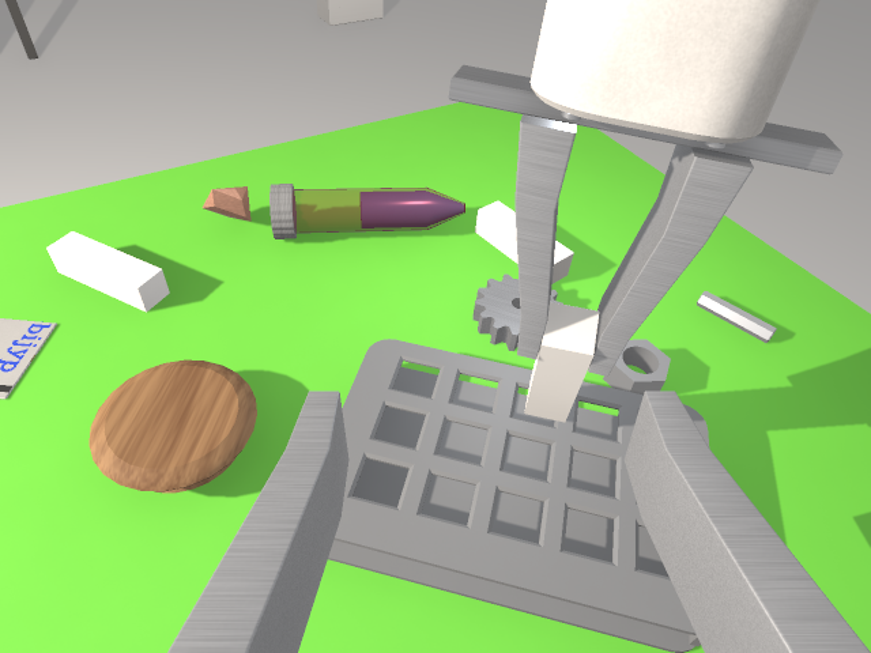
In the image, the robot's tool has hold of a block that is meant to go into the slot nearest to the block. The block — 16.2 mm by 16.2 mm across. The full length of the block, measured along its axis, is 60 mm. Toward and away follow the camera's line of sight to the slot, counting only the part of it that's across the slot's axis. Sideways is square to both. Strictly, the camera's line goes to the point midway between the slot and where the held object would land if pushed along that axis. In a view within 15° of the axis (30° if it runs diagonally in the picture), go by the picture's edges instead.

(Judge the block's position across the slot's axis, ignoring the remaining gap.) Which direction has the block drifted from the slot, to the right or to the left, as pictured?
It has drifted to the right.
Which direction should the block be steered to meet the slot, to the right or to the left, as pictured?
It should be steered to the left.
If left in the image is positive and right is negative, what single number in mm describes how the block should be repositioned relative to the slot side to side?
+3.7 mm
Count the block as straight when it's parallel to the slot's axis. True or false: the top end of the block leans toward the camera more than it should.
True
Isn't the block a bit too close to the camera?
Yes
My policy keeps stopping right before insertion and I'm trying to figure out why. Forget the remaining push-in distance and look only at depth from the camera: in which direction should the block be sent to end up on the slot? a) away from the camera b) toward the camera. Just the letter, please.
a
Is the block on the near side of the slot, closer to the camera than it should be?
Yes
